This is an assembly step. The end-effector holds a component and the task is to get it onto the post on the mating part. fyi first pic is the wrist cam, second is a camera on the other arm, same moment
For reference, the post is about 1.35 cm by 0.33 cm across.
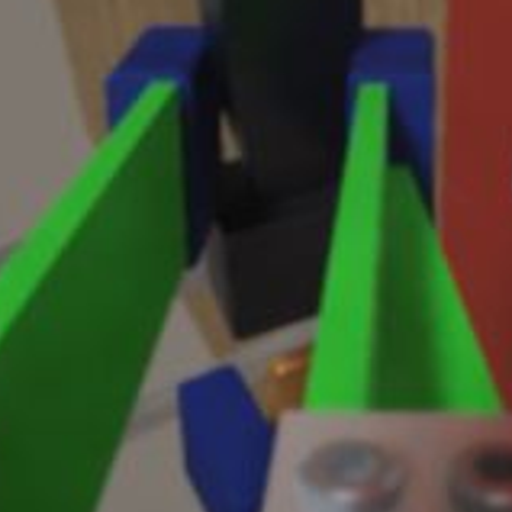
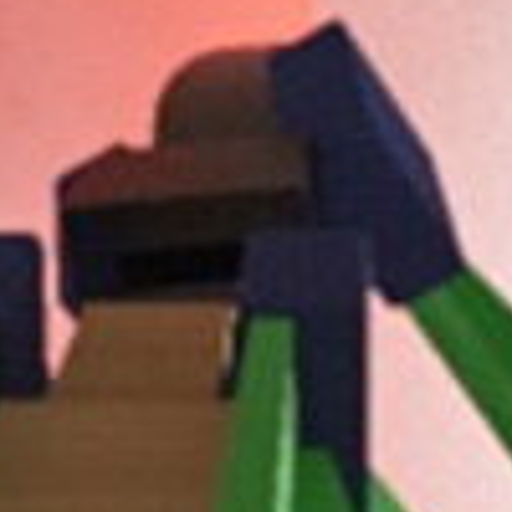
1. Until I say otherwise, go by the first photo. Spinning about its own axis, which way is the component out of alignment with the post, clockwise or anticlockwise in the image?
It's out clockwise.
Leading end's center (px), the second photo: (190, 265)
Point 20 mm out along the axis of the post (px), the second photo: (178, 260)

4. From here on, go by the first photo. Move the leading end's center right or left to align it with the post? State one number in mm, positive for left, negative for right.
-1.9
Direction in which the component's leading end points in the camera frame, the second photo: [-0.03, 0.30, -0.95]
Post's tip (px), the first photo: (310, 348)
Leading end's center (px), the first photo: (298, 285)
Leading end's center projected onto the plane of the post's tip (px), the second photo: (177, 308)
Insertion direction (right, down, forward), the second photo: [0.00, 0.27, -0.96]
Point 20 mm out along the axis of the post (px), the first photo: (311, 259)

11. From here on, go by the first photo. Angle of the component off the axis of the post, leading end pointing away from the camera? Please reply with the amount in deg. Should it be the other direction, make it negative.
-1

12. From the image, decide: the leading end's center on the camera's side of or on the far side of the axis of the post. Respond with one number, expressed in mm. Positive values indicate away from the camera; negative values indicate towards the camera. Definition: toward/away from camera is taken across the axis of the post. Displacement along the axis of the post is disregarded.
0.2
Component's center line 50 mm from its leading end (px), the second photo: (236, 141)
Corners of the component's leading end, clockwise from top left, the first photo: (205, 277), (355, 231), (391, 294), (235, 344)
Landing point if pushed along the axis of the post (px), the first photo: (298, 347)
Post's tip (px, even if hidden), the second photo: (160, 319)
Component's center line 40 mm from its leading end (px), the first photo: (283, 74)

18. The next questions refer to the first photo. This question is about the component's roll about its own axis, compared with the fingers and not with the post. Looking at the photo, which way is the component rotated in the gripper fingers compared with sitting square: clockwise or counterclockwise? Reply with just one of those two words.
counterclockwise

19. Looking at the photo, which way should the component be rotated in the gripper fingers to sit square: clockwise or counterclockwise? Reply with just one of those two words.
clockwise
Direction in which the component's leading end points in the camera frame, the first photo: [0.01, 0.79, 0.61]
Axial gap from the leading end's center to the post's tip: 14.2 mm

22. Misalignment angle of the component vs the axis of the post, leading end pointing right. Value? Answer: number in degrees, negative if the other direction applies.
2

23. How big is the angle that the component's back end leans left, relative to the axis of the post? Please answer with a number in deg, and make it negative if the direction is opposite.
2
